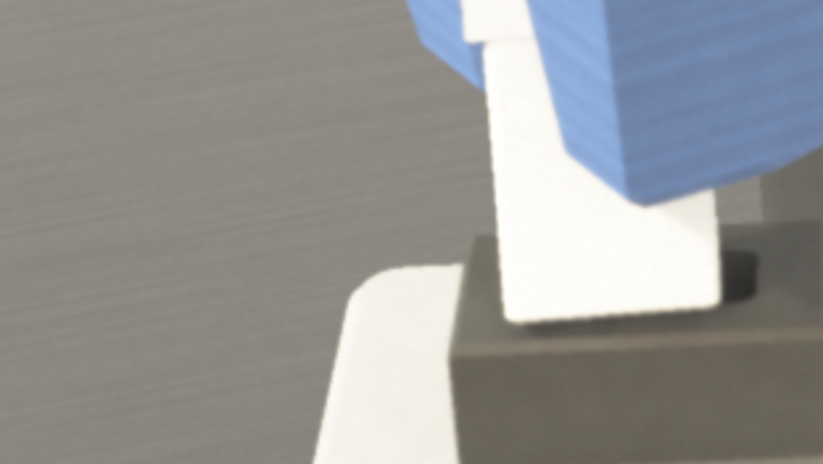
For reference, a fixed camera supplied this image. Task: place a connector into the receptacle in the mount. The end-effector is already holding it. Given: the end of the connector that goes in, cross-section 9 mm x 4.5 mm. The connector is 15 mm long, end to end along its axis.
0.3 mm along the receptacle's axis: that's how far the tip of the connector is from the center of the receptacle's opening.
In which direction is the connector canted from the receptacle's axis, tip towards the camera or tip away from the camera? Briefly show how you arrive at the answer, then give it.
Tip at (612,298)
10 mm back along its center line: (596,75)
If it were straight, that would be at (594,82)
The difference has a component of 7.0 px away from the camera
At about 9.34 px/mm, that's 7.0 / 9.34 = 0.7 mm
Its back end leans asin(0.7 / 10) = 4° that way, so its tip points towards the camera
Answer: Towards
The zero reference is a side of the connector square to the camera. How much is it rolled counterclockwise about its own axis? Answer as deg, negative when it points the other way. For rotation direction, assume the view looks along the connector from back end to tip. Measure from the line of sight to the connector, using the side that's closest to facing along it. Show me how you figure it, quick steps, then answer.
Across its tip, its midline runs from (506,306) to (718,290)
Square to the camera, that would run from (506,306) to (718,291)
So it's rolled about 1° counterclockwise
Answer: 1
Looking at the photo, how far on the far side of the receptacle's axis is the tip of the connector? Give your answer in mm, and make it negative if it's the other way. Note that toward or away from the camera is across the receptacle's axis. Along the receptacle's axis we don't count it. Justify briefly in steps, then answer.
Tip at (612,298), receptacle at (643,280)
Gap along the axis ≈ 0.3 mm
Pushed straight in, it lands at (613,306)
Its miss has a component of 23.1 px towards the camera
Scale that way ≈ 9.99 px/mm
Offset = 23.1 / 9.99 = 2.3 mm
Answer: -2.3
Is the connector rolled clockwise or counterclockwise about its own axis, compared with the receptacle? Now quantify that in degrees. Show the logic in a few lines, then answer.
Across its tip, its midline runs from (506,306) to (718,290)
Matched to the receptacle, that would run from (506,303) to (718,294)
So it's rolled about 6° counterclockwise
Answer: 6 degrees counterclockwise
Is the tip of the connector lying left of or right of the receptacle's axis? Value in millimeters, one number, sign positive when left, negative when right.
1.4
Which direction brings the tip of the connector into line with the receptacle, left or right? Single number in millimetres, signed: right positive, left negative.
1.4
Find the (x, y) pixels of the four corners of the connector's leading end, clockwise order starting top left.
(504,288), (714,271), (721,309), (507,326)
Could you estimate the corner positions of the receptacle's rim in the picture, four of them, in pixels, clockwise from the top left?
(534,259), (758,249), (755,301), (526,312)
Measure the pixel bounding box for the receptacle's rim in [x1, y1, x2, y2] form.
[526, 249, 758, 312]
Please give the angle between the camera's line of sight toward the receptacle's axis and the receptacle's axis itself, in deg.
65
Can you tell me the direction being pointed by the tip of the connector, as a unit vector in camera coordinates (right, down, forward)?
[0.03, 0.92, 0.38]
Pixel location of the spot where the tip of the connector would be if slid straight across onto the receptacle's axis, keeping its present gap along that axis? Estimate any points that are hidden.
(643,273)
